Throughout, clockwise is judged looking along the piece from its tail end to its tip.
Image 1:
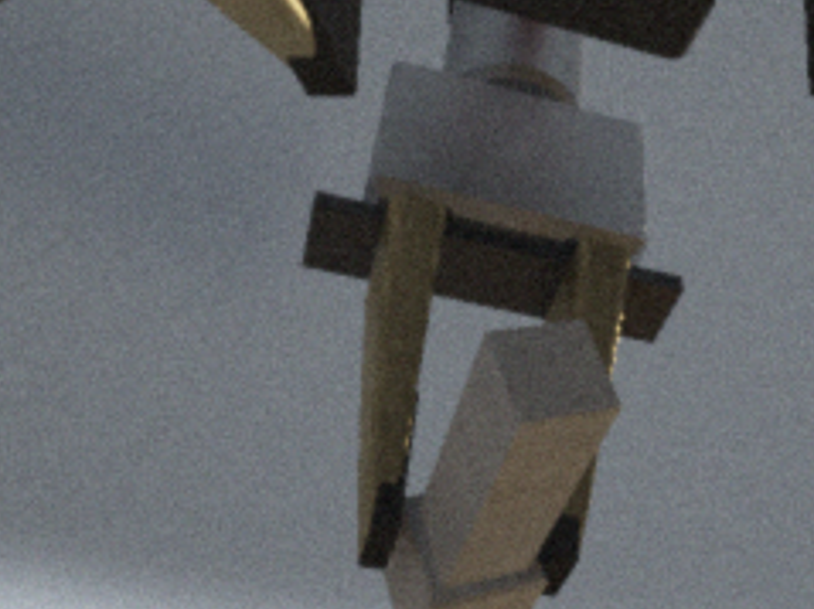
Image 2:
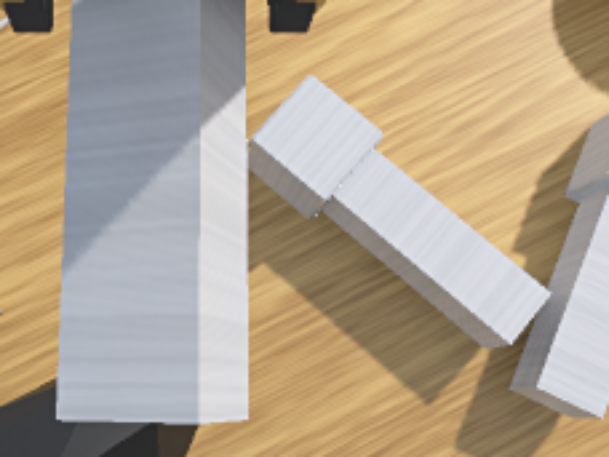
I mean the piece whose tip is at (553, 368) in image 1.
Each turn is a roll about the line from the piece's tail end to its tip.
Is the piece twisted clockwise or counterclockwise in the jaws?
Clockwise
